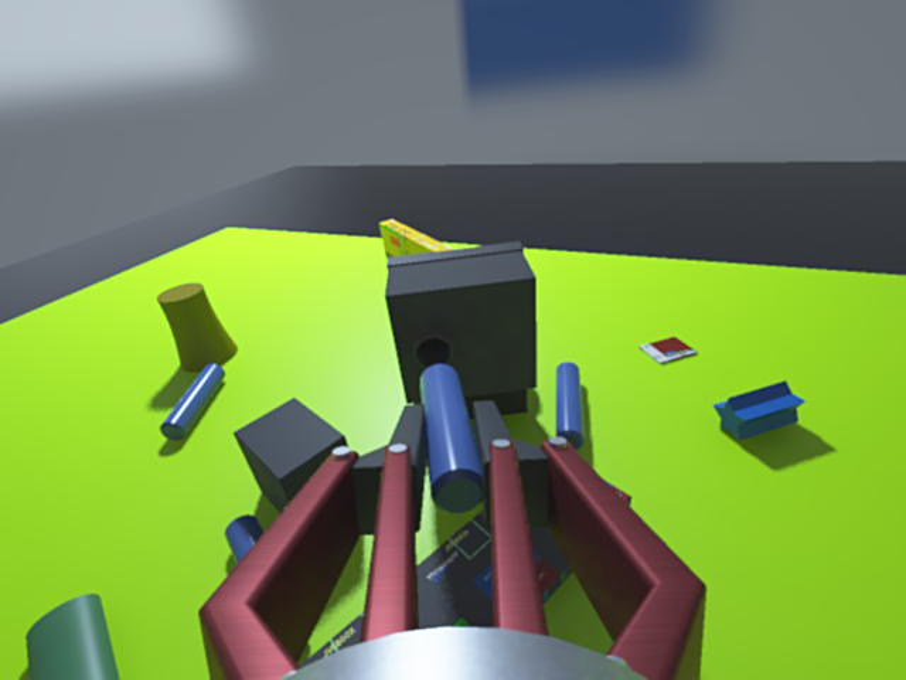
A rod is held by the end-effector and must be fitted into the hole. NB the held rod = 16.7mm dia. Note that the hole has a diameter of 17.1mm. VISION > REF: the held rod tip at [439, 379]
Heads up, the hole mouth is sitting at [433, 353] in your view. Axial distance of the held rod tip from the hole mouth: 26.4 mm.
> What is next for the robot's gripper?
Tilt the rod's rear end 3° left and 8° to the far side, pivoting on its tip. Move the rod 1.9 mm left and 3.5 mm to the far side. Then push it straight in.

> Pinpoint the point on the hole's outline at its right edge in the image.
[451, 352]

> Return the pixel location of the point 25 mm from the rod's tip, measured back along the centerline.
[444, 410]

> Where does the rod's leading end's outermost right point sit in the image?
[453, 378]

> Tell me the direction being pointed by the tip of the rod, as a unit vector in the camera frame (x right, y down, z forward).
[-0.11, -0.39, 0.91]

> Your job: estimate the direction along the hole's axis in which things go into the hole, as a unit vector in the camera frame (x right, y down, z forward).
[-0.06, -0.52, 0.85]

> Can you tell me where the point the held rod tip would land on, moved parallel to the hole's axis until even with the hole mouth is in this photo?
[437, 346]

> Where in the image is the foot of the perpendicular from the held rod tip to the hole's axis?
[435, 386]

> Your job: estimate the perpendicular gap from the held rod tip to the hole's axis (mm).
4.0
